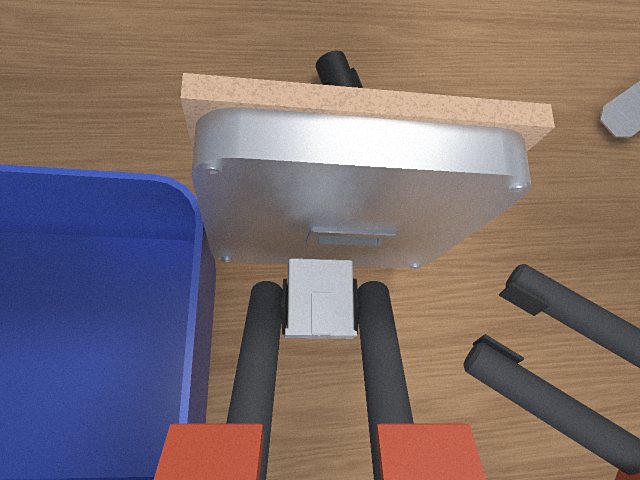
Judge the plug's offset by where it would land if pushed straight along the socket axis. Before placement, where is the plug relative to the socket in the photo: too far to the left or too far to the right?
It's too far to the left.
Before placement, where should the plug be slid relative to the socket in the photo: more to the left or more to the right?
It should be slid more to the right.
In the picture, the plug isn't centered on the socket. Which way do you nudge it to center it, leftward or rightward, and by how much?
Rightward, 10.2 mm
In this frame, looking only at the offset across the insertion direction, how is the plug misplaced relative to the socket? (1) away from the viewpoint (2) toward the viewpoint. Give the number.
1
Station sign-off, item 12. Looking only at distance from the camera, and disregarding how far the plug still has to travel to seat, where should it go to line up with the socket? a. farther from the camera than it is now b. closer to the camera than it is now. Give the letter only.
b
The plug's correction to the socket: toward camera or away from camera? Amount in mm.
Toward camera, 4.7 mm.
